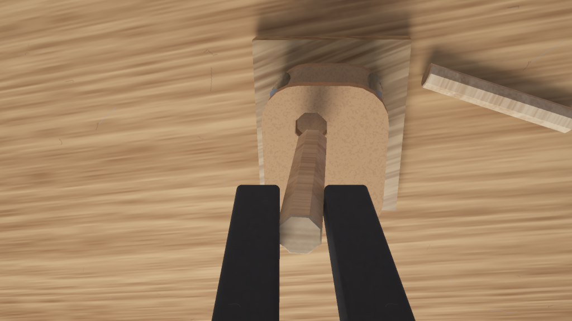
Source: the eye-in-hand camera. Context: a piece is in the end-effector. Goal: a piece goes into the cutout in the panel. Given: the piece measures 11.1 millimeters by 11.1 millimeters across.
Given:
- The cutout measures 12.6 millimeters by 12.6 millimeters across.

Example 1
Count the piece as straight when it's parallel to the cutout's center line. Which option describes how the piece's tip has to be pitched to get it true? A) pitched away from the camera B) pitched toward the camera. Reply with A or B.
B

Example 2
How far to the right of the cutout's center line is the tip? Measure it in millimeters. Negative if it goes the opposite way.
1.9

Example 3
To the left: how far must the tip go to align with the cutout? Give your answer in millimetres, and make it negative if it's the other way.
1.9

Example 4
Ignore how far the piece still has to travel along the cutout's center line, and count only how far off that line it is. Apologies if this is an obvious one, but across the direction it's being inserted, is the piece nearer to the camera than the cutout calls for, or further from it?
further

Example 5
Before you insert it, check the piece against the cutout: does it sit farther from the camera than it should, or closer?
Farther
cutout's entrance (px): (311, 127)
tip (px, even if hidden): (312, 142)
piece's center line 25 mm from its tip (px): (309, 166)
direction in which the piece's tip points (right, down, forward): [0.11, -0.36, 0.93]
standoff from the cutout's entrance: 8.7 mm
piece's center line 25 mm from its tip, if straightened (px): (306, 170)
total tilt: 4°
